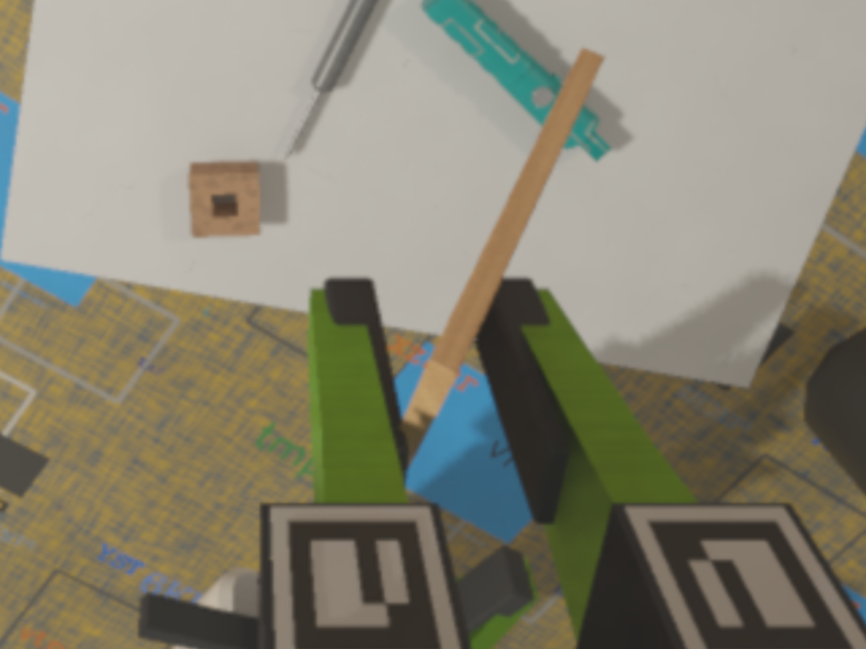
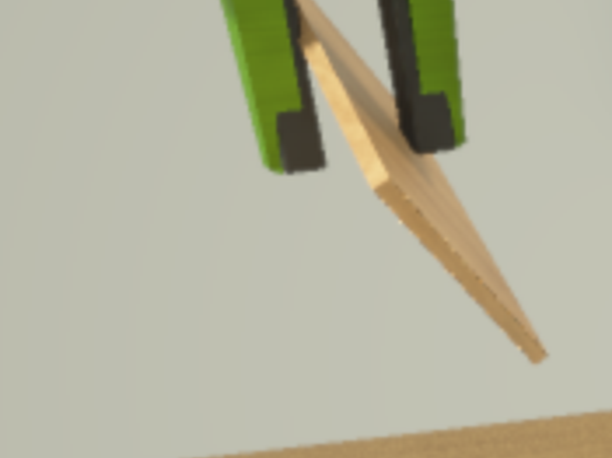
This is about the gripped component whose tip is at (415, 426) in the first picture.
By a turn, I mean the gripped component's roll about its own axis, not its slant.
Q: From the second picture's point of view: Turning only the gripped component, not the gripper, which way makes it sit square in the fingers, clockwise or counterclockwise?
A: clockwise
